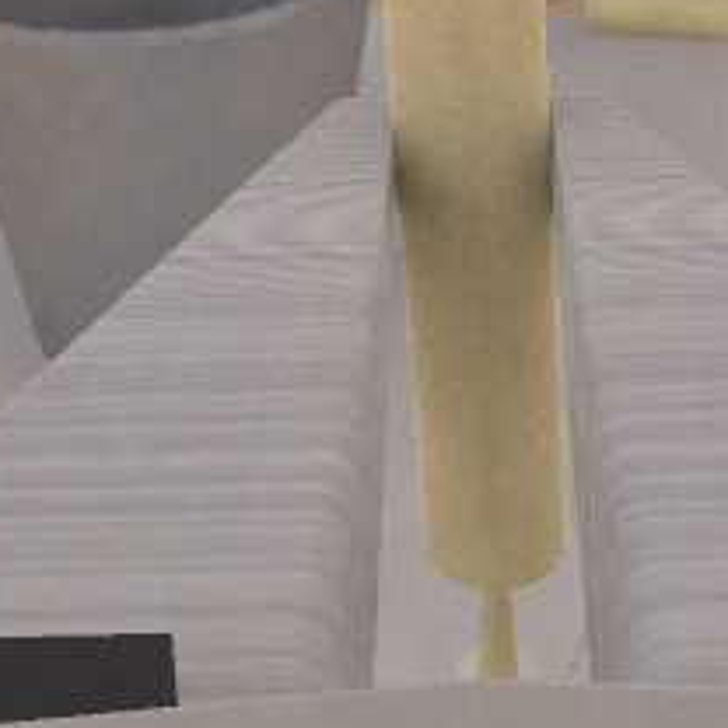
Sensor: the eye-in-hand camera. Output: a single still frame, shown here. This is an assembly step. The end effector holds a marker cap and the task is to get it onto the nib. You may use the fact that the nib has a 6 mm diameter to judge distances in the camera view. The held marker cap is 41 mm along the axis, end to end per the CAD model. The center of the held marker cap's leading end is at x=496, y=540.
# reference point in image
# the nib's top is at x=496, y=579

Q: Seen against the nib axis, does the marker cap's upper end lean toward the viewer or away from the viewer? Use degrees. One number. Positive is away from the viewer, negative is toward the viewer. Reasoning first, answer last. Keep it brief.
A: If it were straight, the marker cap would be seen about 48° from end-on
It's seen about 48° from end-on
Its upper end leans 48 - 48 = 0°
=> 0
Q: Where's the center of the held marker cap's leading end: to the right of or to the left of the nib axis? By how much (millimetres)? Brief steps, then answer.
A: Lower end at x=496, y=540, nib at x=496, y=579
Gap along the axis ≈ 3.1 mm
Pushed straight on, it lands at x=496, y=579
Its miss has a component of 0.6 px to the right
Scale that way ≈ 15.48 px/mm
Offset = 0.6 / 15.48 = 0.0 mm
=> 0.0 mm
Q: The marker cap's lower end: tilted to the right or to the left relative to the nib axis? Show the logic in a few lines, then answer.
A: Lower end at x=496, y=540
30 mm back along its center line: x=470, y=120
If it were straight, that would be at x=490, y=119
The difference has a component of 19.5 px to the left
At about 16.99 px/mm, that's 19.5 / 16.99 = 1.1 mm
Its upper end leans asin(1.1 / 30) = 2° that way, so its lower end points to the right
=> right
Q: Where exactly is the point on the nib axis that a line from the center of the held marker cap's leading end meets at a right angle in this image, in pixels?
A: x=495, y=540
